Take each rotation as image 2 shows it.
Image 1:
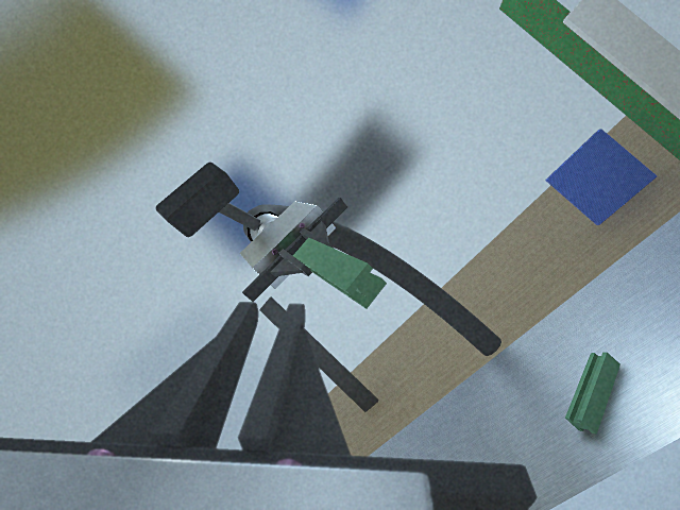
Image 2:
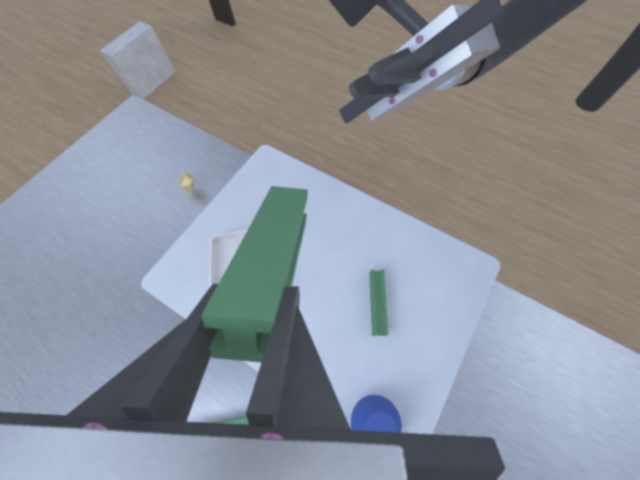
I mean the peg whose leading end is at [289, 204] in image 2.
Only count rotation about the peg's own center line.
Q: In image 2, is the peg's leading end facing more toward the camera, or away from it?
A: Away
